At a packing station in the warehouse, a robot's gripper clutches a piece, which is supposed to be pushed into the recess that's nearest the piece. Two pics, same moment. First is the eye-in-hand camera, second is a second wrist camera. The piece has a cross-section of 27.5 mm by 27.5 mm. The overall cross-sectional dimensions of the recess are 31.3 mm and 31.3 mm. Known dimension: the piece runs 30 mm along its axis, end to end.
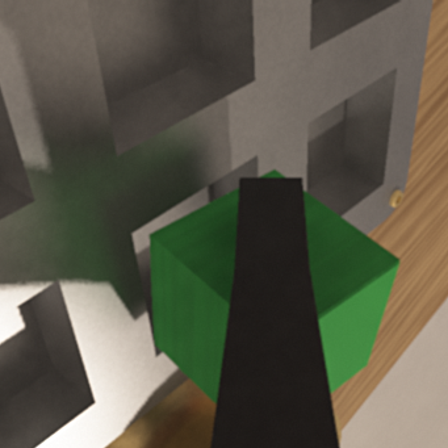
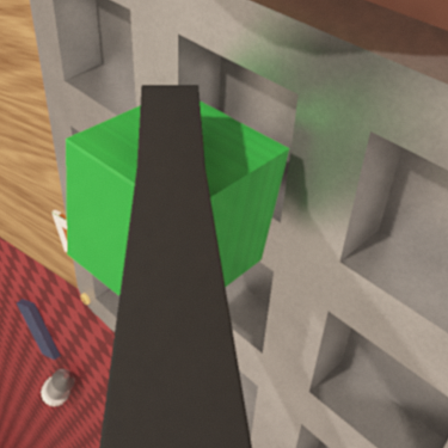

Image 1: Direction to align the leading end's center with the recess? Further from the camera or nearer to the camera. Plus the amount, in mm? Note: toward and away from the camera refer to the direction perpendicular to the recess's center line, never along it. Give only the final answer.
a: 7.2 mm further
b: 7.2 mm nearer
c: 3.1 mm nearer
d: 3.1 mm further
a
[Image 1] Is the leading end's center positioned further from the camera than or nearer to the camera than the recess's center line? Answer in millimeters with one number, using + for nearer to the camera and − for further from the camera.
7.2
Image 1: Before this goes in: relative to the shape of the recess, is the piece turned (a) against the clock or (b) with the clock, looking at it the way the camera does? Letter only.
b
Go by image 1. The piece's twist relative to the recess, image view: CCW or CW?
CW
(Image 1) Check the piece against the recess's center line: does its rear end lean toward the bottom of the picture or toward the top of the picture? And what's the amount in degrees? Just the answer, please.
8° down
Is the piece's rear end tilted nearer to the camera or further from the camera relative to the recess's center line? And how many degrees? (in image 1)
2° further
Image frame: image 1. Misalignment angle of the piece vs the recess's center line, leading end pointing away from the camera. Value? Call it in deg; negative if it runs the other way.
-2
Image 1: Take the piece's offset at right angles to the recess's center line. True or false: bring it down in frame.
True
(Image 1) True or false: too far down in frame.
False
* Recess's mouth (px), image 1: [205, 258]
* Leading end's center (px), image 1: [211, 257]
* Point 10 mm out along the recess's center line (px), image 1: [243, 280]
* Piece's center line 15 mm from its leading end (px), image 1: [268, 305]
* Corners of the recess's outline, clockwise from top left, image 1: [132, 233], [257, 154], [261, 277], [156, 357]
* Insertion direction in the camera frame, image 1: [-0.74, -0.46, 0.48]
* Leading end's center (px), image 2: [221, 174]
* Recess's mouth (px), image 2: [229, 129]
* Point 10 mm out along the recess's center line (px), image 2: [194, 150]
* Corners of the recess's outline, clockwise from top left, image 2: [177, 33], [298, 94], [280, 223], [178, 156]
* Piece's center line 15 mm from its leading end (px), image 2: [171, 204]
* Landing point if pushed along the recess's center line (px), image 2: [242, 161]
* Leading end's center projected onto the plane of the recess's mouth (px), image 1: [188, 243]
